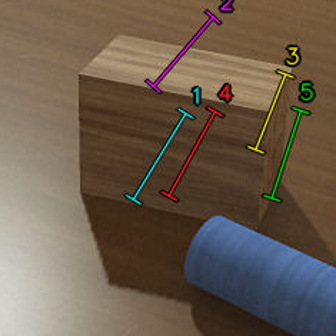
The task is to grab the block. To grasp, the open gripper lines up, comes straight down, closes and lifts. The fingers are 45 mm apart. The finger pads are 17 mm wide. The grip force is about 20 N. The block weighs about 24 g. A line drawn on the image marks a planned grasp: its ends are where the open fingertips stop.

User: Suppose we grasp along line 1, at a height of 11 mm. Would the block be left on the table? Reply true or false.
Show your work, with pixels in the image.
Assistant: Open fingertips: (133, 199) and (185, 113)
Way in: clear.
The fingers overlap it by 22 mm from their tips.
Width at the pads: 25 mm
Once gripped, the pads press on it head-on.
Weight: about 24 g
Center of mass: (186, 130), 5 mm horizontally from the middle of where it's gripped
The pads can hold that.
Answer: false
